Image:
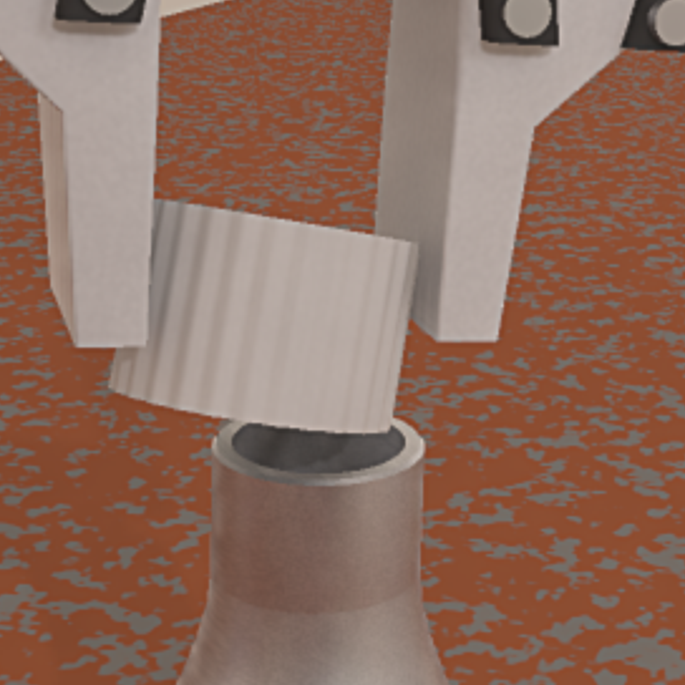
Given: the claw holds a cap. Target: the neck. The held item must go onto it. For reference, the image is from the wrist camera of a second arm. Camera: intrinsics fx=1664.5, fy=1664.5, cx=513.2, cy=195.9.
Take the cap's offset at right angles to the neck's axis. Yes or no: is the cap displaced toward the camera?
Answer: Yes
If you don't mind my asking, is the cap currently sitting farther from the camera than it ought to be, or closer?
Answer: closer
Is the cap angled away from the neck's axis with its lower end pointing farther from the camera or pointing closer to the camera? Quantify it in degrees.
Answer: 14.5 degrees closer
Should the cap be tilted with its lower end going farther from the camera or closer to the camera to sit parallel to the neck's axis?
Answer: Farther
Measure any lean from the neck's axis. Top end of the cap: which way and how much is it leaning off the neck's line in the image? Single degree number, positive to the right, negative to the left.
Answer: 8.8°
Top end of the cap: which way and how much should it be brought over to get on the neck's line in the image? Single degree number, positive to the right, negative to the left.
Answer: -8.8°
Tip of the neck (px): (319, 440)
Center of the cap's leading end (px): (251, 406)
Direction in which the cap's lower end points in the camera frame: [-0.17, 0.98, -0.05]
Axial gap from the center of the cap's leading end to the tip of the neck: 5.7 mm
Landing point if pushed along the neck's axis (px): (250, 461)
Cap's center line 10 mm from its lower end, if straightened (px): (252, 307)
